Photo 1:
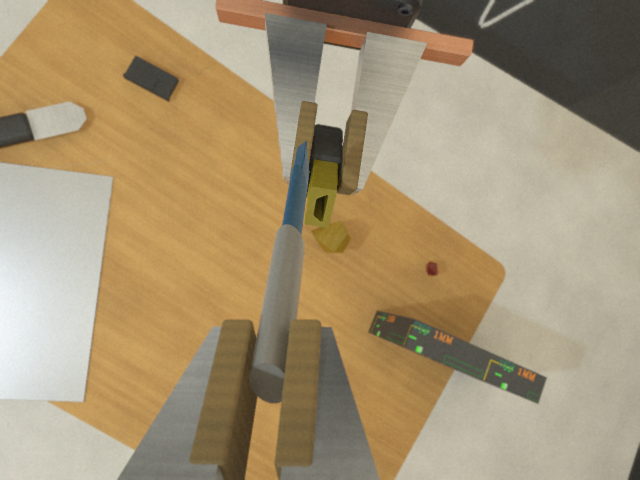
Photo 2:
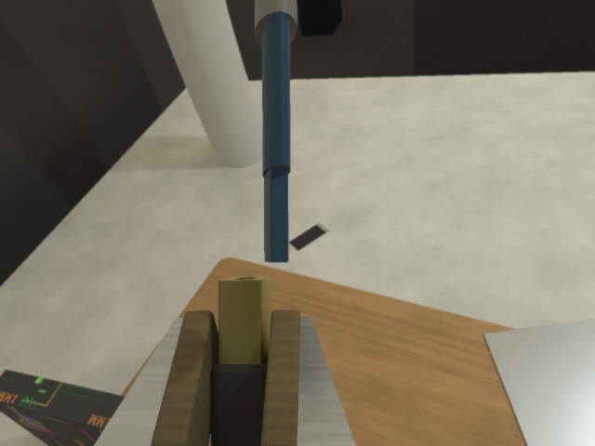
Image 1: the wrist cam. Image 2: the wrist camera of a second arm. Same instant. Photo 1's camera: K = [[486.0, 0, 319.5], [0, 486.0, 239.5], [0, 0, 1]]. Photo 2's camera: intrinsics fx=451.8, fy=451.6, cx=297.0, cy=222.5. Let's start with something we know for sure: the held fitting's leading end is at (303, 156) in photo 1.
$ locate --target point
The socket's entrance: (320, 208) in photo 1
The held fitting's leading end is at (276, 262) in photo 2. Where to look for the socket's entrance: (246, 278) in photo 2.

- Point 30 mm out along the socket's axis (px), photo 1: (315, 274)
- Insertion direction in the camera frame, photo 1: [0.04, -0.67, 0.74]
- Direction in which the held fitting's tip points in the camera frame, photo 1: [0.05, -0.67, 0.74]
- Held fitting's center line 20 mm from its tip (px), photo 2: (276, 141)
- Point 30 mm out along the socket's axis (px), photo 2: (245, 136)
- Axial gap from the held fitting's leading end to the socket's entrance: 3.4 mm
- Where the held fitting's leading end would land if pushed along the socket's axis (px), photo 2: (276, 283)
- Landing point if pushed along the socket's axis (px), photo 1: (303, 150)
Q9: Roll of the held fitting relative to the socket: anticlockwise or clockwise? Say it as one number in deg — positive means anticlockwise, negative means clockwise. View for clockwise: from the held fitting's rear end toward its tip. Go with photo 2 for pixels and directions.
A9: 12
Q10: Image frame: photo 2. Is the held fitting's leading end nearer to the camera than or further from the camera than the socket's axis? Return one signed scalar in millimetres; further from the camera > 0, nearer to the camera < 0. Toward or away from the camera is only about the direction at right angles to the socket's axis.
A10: -21.5
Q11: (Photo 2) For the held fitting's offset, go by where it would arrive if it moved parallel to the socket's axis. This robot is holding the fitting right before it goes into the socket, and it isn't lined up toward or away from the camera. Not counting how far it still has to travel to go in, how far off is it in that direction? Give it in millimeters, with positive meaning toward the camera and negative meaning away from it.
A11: +21.5 mm
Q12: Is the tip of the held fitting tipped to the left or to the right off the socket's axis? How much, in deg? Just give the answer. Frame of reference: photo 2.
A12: 1 deg left
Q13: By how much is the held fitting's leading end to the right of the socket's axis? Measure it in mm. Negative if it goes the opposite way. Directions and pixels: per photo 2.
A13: 5.6
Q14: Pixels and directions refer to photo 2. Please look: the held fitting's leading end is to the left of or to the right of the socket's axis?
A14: Right
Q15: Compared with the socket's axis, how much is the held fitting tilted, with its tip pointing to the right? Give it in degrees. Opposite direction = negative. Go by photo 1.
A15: 1
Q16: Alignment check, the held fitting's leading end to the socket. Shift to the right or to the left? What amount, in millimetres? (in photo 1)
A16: 6.8 mm right
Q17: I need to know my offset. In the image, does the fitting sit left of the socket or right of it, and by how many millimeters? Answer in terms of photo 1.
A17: Left of it, 6.8 mm
